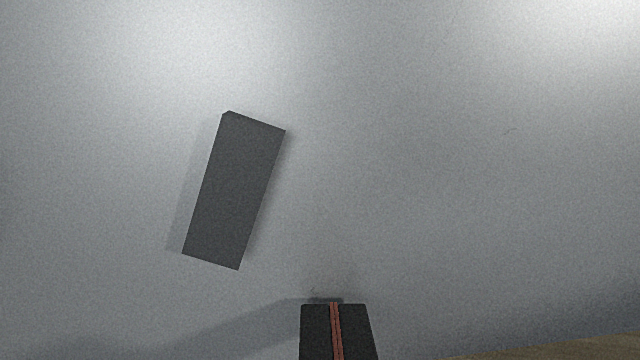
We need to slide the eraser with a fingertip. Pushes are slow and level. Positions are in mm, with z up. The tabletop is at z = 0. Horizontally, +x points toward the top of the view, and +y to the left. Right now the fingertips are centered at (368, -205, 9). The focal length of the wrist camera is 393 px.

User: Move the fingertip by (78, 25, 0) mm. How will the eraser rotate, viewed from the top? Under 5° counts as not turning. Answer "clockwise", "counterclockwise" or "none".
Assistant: counterclockwise
